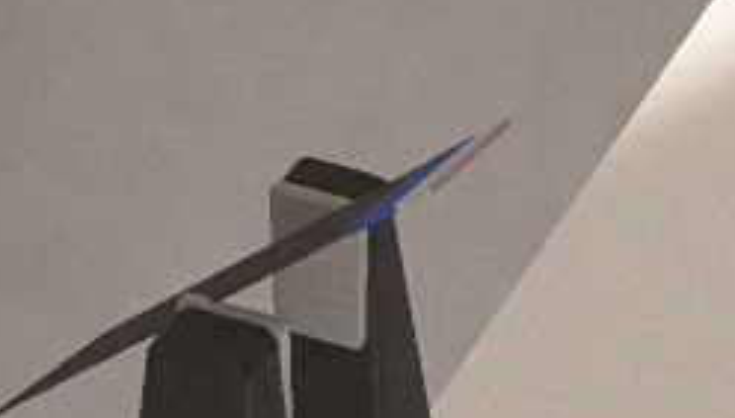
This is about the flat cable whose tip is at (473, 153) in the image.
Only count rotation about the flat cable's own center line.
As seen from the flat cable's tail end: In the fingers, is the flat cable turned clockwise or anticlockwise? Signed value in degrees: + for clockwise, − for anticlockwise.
-12

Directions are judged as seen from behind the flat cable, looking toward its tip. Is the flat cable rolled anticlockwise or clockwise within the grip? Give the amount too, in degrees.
12 degrees anticlockwise

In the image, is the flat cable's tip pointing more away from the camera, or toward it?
toward
